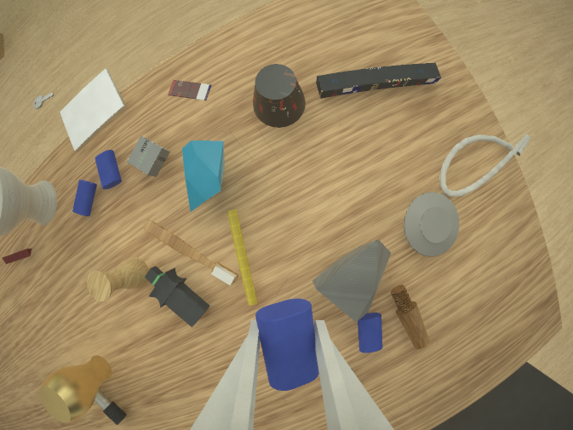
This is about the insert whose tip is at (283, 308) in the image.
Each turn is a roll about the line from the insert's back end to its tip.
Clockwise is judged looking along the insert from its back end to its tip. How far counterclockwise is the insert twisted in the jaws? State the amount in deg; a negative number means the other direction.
-22
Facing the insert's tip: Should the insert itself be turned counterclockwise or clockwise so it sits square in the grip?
clockwise
